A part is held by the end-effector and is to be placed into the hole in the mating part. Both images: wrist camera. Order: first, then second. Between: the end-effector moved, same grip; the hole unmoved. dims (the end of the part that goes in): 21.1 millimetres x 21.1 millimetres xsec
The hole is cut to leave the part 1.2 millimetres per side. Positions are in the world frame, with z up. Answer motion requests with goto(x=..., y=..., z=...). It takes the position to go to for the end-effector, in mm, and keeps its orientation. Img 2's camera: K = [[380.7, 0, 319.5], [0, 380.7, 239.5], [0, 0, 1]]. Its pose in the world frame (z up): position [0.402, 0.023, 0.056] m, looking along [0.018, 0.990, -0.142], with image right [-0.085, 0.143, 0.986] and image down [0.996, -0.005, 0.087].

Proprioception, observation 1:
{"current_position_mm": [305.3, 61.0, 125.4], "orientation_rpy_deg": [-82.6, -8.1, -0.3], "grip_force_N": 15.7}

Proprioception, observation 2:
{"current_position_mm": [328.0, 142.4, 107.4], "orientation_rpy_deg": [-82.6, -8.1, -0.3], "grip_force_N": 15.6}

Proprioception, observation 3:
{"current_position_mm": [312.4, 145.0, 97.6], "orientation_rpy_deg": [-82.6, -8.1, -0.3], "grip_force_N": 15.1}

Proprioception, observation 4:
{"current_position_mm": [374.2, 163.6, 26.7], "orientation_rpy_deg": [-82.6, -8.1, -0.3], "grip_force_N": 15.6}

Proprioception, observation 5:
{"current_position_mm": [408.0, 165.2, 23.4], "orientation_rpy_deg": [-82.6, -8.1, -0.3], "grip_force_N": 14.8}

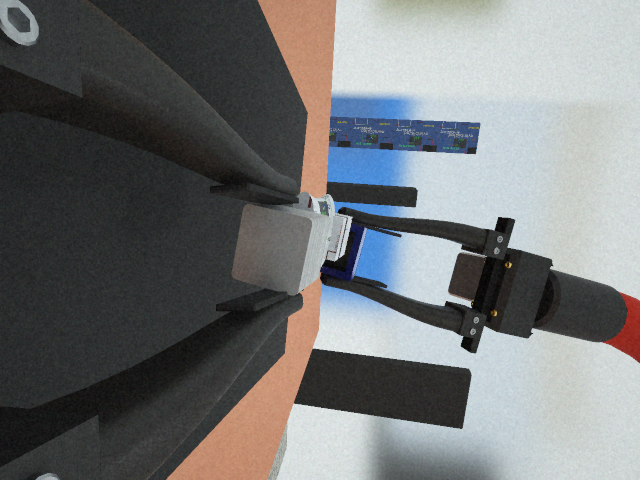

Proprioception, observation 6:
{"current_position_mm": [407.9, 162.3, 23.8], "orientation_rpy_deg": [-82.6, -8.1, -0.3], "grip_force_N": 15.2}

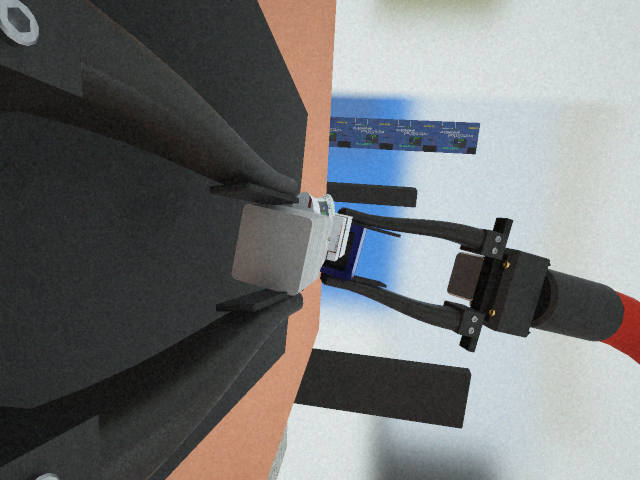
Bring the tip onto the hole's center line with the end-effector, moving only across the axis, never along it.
goto(x=416.7, y=162.3, z=22.9)
